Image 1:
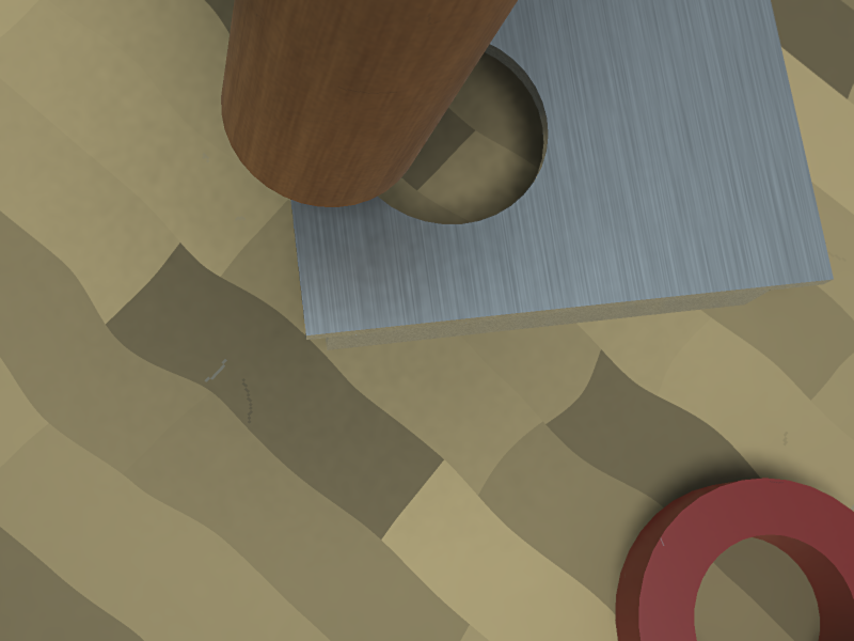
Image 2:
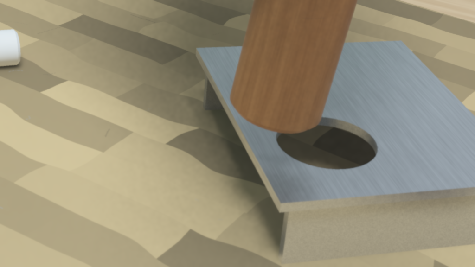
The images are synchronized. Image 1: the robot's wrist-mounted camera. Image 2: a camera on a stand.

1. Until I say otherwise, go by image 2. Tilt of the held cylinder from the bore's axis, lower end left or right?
left
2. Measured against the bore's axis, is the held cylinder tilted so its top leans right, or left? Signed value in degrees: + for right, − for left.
8
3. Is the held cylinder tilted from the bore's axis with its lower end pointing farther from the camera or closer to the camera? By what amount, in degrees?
2° closer
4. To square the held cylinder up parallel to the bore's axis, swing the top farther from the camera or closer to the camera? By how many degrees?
2° closer
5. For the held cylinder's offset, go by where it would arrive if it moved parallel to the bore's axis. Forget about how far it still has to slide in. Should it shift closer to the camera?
No
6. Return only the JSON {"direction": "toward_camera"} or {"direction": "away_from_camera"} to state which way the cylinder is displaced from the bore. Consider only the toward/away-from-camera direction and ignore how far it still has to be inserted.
{"direction": "toward_camera"}
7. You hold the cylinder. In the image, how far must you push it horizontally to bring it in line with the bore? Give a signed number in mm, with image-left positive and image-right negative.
-16.2 mm
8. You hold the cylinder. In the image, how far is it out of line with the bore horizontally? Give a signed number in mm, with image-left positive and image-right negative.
+16.2 mm
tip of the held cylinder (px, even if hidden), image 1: [322, 116]
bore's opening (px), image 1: [447, 126]
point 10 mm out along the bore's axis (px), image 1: [457, 95]
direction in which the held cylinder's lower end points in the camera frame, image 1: [-0.25, 0.22, 0.94]
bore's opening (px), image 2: [326, 141]
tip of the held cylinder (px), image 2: [273, 112]
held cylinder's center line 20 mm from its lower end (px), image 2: [291, 48]
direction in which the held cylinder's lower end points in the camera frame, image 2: [-0.22, 0.85, 0.47]
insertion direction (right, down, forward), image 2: [-0.09, 0.86, 0.50]
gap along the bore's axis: 12.4 mm
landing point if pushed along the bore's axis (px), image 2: [269, 150]
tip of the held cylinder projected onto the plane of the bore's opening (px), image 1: [320, 153]
